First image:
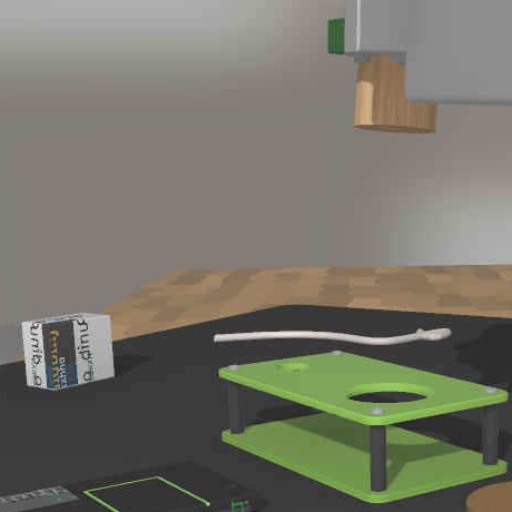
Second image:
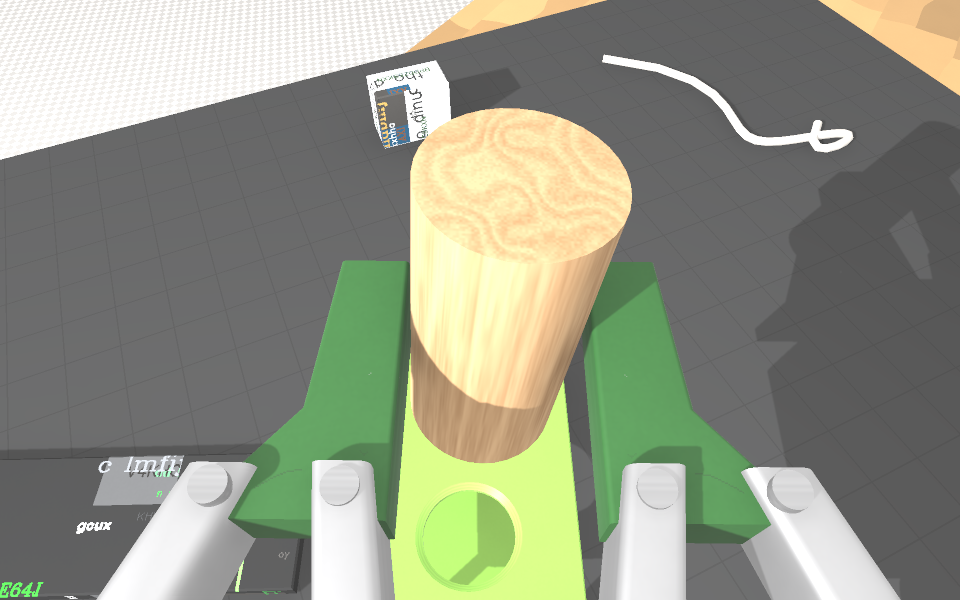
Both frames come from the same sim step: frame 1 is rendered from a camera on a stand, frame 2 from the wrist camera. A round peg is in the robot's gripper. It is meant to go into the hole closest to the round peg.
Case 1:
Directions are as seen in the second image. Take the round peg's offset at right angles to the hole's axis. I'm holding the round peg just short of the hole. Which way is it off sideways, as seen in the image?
Right.
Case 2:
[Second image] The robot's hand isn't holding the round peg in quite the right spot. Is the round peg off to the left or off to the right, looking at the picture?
It's off to the right.
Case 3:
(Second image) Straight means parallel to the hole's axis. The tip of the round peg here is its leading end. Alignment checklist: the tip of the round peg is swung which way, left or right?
left
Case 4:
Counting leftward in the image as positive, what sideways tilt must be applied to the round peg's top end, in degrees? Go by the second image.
6°
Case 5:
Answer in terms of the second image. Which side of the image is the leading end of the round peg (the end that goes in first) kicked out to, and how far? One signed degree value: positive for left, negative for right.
6°
